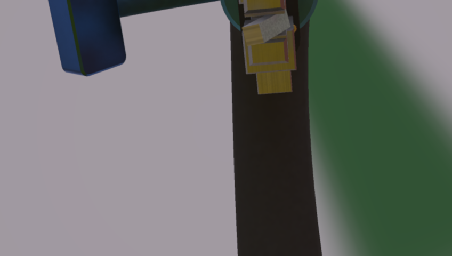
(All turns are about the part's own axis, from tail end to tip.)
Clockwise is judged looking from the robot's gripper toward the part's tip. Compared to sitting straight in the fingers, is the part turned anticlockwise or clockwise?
Clockwise
